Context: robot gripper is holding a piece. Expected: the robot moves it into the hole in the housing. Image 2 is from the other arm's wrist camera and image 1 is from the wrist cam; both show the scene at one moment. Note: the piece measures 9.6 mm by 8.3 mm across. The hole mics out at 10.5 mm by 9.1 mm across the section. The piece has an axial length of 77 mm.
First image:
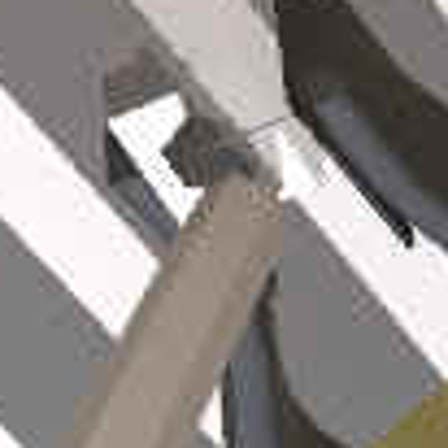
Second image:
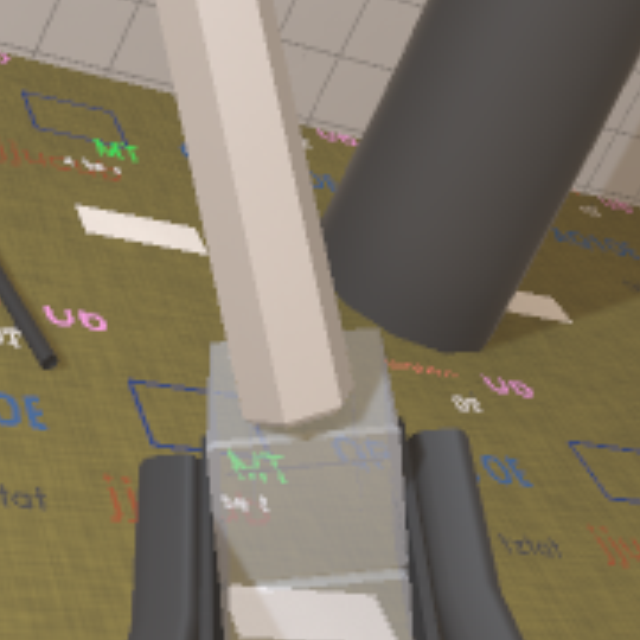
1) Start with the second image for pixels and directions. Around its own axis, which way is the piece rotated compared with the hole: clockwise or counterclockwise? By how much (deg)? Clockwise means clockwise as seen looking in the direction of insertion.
14.4 degrees clockwise
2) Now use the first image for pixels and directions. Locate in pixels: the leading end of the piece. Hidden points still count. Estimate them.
(244, 210)
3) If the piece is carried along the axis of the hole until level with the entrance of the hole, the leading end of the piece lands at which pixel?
(245, 201)
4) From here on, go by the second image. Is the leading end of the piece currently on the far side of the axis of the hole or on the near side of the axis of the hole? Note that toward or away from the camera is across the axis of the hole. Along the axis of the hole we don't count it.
Near side
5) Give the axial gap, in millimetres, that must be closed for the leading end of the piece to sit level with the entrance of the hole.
1 mm
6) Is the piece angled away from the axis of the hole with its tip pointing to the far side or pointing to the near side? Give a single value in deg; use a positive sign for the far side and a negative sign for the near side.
-13.2
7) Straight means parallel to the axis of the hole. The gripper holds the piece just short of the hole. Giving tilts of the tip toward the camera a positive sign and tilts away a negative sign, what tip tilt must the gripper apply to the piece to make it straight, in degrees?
-13.2°
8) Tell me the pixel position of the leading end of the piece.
(300, 409)
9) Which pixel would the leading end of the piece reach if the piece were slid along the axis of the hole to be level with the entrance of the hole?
(301, 424)
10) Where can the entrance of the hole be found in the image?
(298, 381)
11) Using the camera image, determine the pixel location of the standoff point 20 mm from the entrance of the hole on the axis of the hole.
(281, 163)
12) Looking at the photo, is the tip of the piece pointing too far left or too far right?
It's pointing too far right.
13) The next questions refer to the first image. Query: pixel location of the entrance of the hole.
(212, 154)
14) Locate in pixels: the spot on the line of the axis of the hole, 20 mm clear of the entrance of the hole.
(200, 291)
